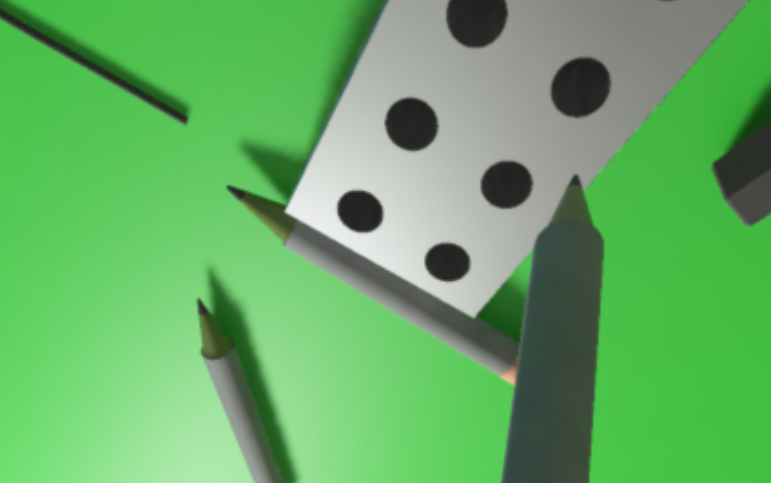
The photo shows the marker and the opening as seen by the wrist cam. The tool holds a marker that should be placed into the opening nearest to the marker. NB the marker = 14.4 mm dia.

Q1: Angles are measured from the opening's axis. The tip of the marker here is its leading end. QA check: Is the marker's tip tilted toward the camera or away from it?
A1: The tip is tilted 2° toward the camera.
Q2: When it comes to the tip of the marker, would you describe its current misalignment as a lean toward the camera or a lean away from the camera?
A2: Toward
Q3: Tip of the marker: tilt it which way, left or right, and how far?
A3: 2° to the left
